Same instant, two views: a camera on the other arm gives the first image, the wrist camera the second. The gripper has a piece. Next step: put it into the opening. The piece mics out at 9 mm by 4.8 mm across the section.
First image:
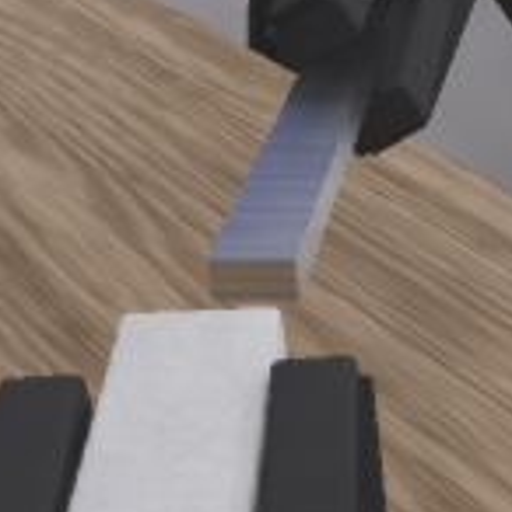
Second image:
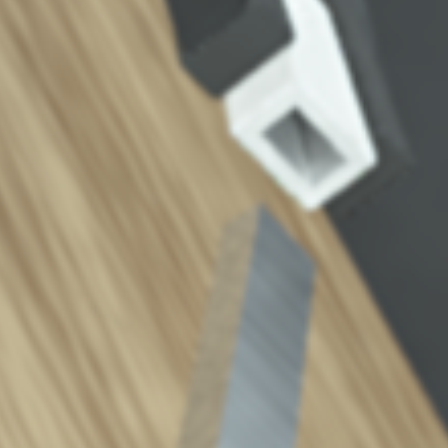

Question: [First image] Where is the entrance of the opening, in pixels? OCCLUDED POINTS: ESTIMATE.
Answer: [207, 350]

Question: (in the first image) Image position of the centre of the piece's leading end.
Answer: [253, 280]

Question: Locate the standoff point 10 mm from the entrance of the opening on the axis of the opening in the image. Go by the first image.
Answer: [221, 277]

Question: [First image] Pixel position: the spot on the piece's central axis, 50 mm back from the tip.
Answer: [334, 88]

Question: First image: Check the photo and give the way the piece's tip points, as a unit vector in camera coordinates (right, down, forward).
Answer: [-0.11, 0.31, -0.94]

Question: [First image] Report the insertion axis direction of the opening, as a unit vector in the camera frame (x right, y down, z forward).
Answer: [0.00, 0.46, -0.89]

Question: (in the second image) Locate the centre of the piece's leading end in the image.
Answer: [270, 243]

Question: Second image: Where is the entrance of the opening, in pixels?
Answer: [304, 147]

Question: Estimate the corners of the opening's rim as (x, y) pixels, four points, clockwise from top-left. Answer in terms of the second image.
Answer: [258, 133], [296, 104], [349, 161], [312, 189]

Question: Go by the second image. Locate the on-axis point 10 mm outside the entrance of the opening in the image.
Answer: [315, 193]

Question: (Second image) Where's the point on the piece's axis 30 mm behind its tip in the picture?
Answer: [239, 437]

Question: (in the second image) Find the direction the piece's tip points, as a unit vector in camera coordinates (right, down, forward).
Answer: [-0.01, -0.51, 0.86]

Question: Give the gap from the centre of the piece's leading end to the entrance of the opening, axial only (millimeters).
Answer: 16 mm

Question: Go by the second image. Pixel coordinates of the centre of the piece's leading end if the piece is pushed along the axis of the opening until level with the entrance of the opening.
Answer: [255, 167]

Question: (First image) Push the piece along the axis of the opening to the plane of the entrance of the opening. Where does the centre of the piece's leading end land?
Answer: [234, 395]

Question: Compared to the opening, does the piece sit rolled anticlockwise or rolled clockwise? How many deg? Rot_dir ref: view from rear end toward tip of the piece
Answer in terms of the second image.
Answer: clockwise, 1°

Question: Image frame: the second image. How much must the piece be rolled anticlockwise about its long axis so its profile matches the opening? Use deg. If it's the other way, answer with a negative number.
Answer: 1

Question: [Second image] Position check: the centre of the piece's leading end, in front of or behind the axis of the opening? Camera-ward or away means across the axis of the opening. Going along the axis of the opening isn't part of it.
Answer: behind

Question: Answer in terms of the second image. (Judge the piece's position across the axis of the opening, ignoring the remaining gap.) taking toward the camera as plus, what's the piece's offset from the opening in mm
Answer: -1 mm

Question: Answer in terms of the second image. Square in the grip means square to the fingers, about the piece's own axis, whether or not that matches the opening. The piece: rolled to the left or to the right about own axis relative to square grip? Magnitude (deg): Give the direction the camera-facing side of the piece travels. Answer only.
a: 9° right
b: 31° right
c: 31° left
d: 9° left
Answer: c

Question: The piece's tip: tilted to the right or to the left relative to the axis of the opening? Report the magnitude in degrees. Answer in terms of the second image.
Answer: right, 11°

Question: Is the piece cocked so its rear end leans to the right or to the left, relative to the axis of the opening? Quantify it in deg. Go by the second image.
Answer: left, 11°

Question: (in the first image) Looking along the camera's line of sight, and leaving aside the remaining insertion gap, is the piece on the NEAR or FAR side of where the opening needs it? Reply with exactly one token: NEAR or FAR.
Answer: FAR
